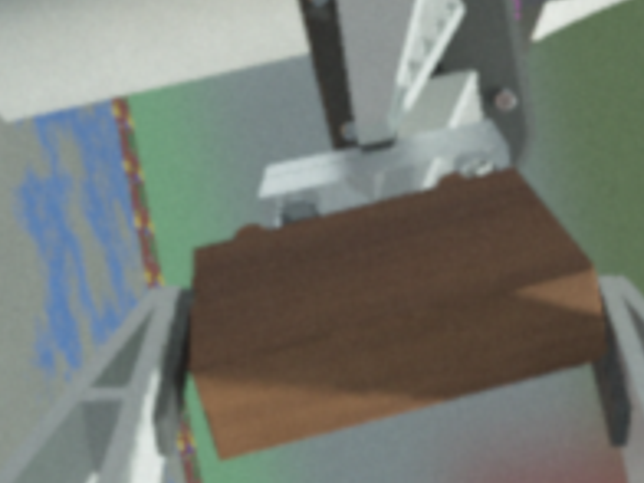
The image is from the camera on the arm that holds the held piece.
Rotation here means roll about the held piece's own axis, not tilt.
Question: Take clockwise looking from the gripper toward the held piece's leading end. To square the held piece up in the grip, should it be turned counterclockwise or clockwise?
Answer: clockwise

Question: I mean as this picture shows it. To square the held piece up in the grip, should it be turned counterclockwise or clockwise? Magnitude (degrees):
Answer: clockwise, 11.4°
